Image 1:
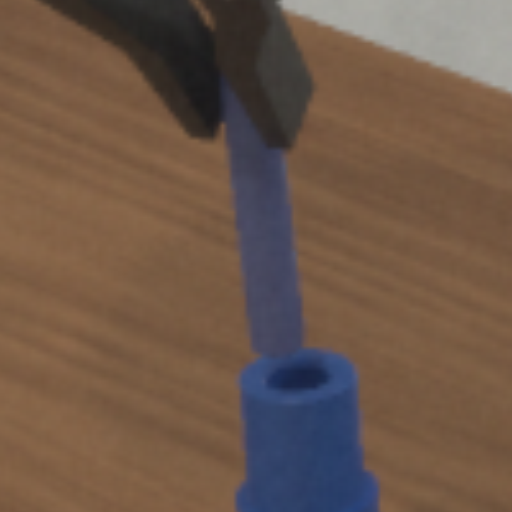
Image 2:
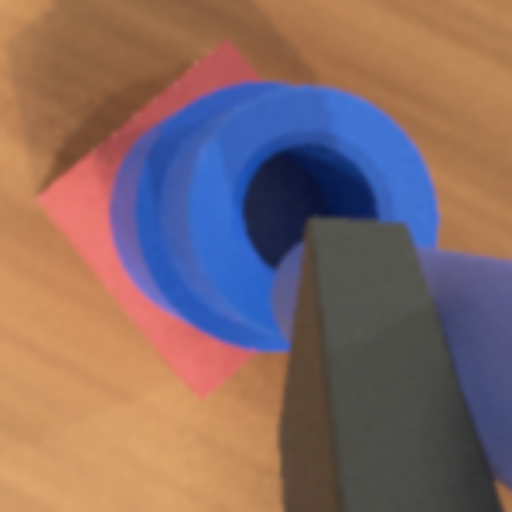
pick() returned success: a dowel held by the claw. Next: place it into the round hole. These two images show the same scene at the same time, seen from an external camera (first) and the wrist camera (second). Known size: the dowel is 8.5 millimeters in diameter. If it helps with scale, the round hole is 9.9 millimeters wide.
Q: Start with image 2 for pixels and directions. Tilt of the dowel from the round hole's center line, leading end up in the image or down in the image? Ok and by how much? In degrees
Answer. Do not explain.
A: 1 deg up
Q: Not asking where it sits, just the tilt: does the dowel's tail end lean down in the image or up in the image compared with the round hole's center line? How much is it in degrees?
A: 1 deg down
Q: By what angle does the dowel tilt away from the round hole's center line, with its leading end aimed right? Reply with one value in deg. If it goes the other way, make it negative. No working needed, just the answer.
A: 2
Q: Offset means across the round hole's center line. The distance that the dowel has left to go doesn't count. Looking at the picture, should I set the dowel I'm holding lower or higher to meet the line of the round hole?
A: higher
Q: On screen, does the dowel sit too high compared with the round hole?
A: No
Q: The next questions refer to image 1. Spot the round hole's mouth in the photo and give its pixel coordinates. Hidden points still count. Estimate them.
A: (297, 374)
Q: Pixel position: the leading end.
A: (278, 345)
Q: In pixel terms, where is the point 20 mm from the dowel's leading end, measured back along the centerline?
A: (264, 227)
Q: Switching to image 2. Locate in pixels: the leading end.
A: (334, 299)
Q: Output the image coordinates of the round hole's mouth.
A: (312, 213)
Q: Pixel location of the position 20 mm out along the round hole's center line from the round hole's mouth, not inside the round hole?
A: (376, 211)
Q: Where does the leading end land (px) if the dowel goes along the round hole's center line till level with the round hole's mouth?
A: (312, 294)
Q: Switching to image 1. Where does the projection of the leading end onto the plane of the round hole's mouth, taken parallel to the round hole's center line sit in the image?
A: (282, 390)
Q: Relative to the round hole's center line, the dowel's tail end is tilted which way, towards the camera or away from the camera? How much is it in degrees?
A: 0 deg
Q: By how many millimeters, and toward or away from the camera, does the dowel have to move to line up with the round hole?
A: 5 mm away from the camera.
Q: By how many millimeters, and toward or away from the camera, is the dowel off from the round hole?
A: 5 mm toward the camera.
